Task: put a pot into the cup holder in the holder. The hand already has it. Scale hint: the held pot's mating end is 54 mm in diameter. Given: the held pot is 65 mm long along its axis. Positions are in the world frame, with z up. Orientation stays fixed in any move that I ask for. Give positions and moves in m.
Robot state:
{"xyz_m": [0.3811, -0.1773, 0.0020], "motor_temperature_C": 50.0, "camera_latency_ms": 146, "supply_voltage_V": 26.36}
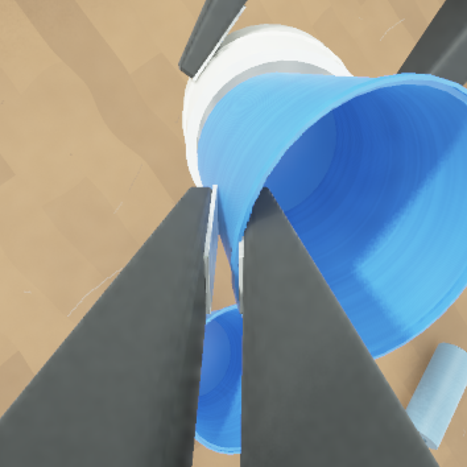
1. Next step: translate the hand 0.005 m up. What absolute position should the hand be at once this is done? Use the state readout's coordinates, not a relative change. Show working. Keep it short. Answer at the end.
Now at [0.3811, -0.1773, 0.0020]
Move by [0.0000, 0.0000, 0.0050]
x: 0.3811 + 0.0000 = 0.3811
y: -0.1773 + 0.0000 = -0.1773
z: 0.0020 + 0.0050 = 0.0070
So: [0.3811, -0.1773, 0.0070]
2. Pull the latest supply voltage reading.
26.36 V
